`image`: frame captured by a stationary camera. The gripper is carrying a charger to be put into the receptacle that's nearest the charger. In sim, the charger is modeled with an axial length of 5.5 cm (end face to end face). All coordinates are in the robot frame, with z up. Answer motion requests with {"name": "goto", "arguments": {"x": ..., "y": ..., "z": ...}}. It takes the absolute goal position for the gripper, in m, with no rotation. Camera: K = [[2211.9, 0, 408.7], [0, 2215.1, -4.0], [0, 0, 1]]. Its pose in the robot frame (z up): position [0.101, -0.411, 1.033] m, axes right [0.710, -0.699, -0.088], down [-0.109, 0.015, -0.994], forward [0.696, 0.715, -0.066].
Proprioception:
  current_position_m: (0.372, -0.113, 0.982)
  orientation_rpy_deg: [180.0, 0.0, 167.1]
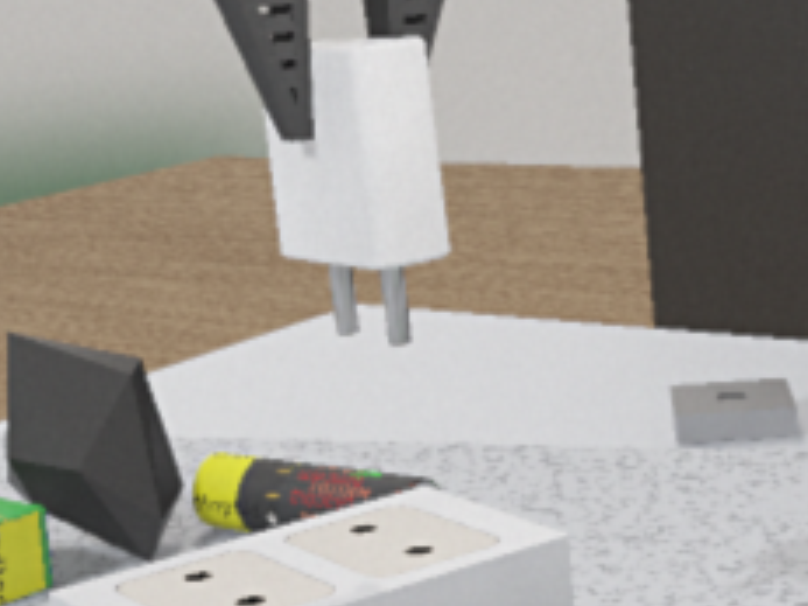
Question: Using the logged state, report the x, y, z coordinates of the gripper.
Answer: (0.372, -0.113, 0.982)
